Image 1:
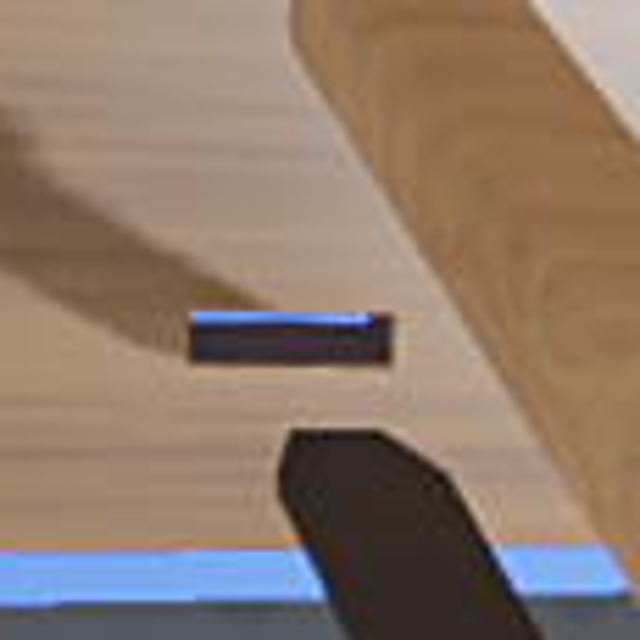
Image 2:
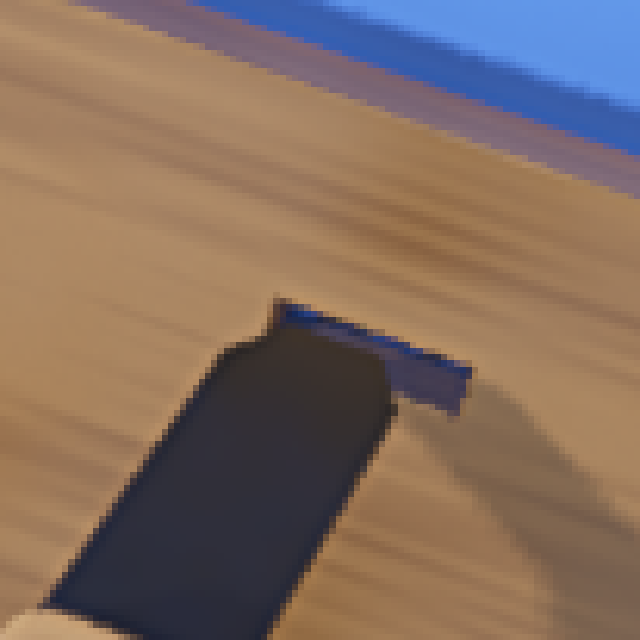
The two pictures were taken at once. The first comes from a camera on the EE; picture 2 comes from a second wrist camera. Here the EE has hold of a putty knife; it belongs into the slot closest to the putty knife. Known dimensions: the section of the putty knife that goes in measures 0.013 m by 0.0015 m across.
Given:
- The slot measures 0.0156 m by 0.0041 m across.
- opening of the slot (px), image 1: x=292, y=339
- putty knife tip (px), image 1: x=336, y=433
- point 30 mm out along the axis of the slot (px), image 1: x=393, y=528
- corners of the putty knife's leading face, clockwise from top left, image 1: x=289, y=428, x=382, y=428, x=381, y=438, x=289, y=437
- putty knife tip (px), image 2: x=335, y=345
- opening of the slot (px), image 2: x=366, y=358
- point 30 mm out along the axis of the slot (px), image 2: x=261, y=526
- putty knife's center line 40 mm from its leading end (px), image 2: x=180, y=585
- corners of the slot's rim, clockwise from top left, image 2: x=276, y=298, x=473, y=369, x=456, y=418, x=261, y=348
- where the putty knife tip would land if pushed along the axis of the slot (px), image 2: x=361, y=305
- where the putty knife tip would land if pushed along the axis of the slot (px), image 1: x=311, y=386
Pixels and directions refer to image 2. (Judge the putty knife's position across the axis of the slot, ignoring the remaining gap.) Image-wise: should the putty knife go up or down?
Down
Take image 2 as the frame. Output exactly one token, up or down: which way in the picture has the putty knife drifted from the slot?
up
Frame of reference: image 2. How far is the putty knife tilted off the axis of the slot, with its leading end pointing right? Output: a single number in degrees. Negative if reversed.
0
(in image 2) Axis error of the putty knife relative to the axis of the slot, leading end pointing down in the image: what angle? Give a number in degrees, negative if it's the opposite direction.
0
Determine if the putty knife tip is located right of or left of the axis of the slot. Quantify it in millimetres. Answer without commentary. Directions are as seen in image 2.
left, 1 mm
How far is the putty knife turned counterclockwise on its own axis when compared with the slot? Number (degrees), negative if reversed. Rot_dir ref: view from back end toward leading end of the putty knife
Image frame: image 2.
0
